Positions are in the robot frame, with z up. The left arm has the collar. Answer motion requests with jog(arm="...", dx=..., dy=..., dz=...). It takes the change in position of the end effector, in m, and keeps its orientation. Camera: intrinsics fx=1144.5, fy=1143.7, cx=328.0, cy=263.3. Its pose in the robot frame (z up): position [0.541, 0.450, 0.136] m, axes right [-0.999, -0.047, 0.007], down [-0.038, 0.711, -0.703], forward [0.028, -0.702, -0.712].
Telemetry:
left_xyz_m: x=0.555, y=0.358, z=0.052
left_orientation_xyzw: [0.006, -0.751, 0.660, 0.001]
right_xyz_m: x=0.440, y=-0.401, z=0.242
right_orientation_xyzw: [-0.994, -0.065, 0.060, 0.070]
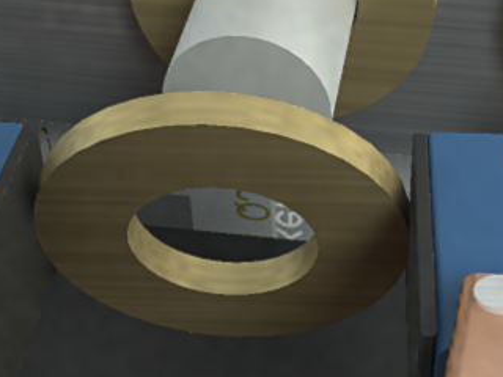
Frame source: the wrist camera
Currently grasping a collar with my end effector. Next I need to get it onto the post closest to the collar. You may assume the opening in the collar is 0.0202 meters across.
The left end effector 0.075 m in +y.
jog(arm="left", dx=0.000, dy=0.075, dz=0.000)
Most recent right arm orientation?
[-0.994, -0.065, 0.060, 0.070]
